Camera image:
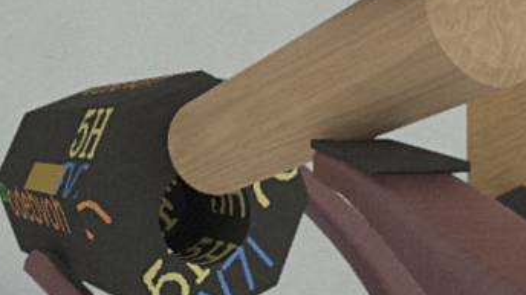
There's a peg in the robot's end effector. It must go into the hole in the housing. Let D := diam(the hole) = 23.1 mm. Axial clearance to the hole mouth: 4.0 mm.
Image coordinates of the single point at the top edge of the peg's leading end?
(208, 109)

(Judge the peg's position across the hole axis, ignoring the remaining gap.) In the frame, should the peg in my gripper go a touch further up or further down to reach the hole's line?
down

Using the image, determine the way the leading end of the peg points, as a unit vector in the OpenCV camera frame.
[-0.45, 0.28, 0.85]

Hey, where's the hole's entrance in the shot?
(205, 214)

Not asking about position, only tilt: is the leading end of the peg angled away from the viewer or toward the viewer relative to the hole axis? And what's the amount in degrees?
1° toward

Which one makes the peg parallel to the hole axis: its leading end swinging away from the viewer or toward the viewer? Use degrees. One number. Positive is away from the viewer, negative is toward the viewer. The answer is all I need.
1

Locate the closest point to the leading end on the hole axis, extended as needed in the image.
(213, 216)

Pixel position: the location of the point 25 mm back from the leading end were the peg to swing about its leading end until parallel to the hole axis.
(262, 149)

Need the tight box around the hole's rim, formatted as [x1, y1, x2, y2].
[159, 164, 250, 265]

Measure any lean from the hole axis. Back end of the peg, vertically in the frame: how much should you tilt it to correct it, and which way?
13°, down

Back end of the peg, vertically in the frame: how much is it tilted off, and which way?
13°, up

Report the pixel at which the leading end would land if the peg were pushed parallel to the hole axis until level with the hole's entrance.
(201, 147)

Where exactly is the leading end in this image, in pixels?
(208, 147)

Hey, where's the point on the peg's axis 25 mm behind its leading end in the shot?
(265, 120)

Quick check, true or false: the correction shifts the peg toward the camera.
False

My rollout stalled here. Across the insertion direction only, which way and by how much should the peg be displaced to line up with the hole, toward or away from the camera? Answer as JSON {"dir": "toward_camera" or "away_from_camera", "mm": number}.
{"dir": "away_from_camera", "mm": 2.9}
